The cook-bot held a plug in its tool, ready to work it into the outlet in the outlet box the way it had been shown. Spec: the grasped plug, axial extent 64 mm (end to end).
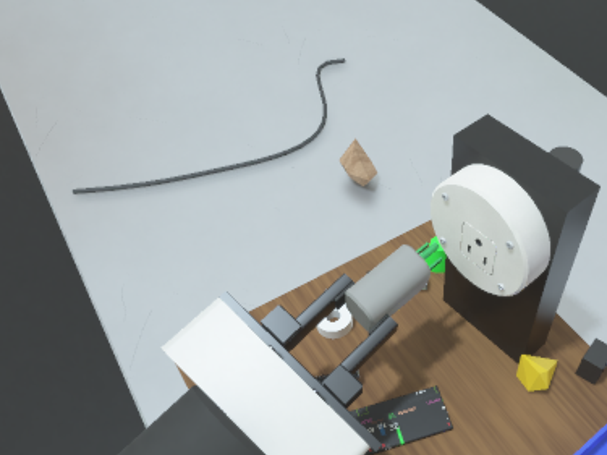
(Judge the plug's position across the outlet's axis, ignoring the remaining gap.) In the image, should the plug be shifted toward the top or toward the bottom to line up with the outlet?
Toward the bottom
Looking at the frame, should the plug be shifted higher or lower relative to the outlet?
Lower
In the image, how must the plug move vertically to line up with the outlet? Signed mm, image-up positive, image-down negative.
-15 mm
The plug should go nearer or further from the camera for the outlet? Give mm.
Nearer, 32 mm.
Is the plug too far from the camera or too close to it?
Too far from the camera, by 32 mm.
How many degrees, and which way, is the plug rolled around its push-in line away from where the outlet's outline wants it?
17° clockwise.
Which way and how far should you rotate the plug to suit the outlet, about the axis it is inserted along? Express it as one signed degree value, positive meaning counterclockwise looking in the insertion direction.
+17°
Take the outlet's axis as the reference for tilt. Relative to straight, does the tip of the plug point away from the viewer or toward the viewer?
toward
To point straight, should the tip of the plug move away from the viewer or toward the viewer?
away
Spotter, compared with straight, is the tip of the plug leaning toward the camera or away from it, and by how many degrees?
Toward the camera, 6°
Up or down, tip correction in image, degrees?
Down 4°
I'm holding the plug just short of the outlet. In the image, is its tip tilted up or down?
Up
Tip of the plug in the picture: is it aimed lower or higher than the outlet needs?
higher
